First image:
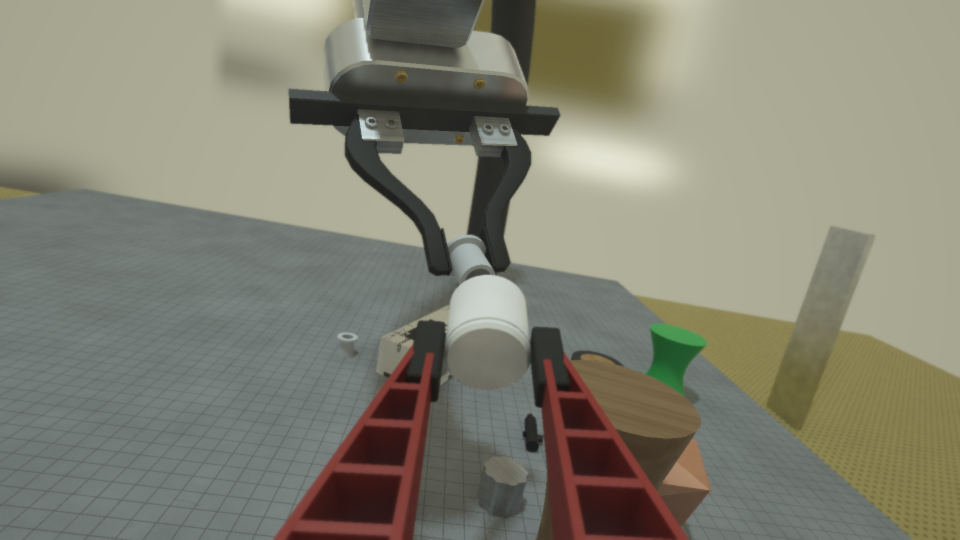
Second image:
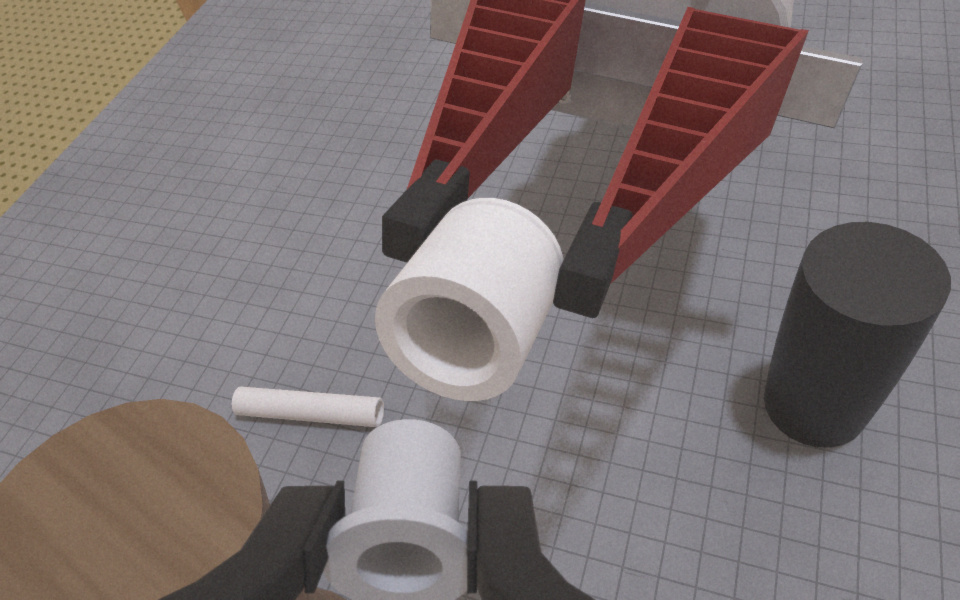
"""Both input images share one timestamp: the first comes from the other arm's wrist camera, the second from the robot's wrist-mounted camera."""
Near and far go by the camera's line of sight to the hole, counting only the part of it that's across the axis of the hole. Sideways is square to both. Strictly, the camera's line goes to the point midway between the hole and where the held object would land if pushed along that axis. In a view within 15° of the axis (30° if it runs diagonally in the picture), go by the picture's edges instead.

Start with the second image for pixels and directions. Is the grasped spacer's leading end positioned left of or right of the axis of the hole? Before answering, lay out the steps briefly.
Leading end at (411, 454), hole at (445, 342)
Gap along the axis ≈ 20.5 mm
Pushed straight in, it lands at (466, 359)
Its miss has a component of 26.2 px right
Scale that way ≈ 6.36 px/mm
Offset = 26.2 / 6.36 = 4.1 mm
So: Right
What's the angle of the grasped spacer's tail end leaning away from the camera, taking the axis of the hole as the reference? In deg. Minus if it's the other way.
-10
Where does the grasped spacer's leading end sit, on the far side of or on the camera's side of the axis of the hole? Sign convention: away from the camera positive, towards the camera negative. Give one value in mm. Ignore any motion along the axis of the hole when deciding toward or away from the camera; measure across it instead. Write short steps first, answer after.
The second image: leading end at (411, 454), hole at (445, 342)
The first image: leading end at (478, 280), hole at (487, 307)
Let g be the gap along the axis, d the offset away from the second image's camera, and s the offset to the right in the second image
s ≈ 4.1 mm
In the second image it looks 15.5 mm out along the axis: 0.73 g + 0.69 d - 0.02 s = 15.5
In the first image it looks 9.9 mm out along the axis: 0.57 g - 0.79 d - 0.22 s = 9.9
Solving: g = 20.4 mm, d = 1.0 mm
So: 1.0
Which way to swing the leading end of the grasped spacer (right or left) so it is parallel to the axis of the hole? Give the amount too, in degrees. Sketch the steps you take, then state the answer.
Leading end at (411, 454)
10 mm back along its center line: (405, 514)
If it were straight, that would be at (377, 512)
The difference has a component of 24.6 px right
At about 7.94 px/mm, that's 24.6 / 7.94 = 3.1 mm
Its tail end leans asin(3.1 / 10) = 18° that way, so its leading end points left
So: 18° right
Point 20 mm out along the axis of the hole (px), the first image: (488, 276)
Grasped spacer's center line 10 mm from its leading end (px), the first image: (469, 265)
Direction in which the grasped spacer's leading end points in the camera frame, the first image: [0.32, 0.54, -0.77]
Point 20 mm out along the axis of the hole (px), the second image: (389, 432)
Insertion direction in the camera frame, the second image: [0.35, -0.57, 0.74]
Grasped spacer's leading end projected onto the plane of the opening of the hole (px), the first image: (476, 312)
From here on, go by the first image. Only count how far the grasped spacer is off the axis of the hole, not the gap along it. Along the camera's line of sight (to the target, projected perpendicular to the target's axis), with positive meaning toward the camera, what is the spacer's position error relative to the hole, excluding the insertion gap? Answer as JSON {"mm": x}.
{"mm": -2.2}
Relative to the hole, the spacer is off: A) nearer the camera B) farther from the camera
B
